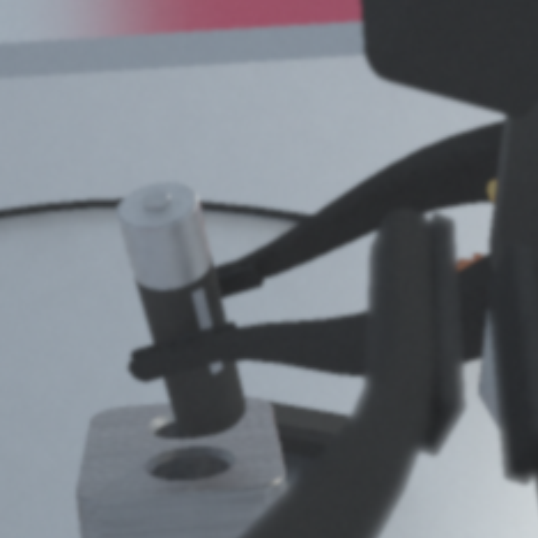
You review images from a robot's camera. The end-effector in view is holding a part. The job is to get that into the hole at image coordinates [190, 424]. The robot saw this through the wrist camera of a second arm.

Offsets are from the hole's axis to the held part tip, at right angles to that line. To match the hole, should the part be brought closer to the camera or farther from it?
Farther
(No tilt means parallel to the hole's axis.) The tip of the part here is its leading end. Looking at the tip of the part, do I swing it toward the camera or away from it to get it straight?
Toward
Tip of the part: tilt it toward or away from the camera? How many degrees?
Toward, 24°
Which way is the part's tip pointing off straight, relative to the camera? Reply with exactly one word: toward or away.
away
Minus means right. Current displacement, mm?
-4.3 mm
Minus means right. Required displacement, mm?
4.3 mm
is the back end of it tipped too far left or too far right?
left
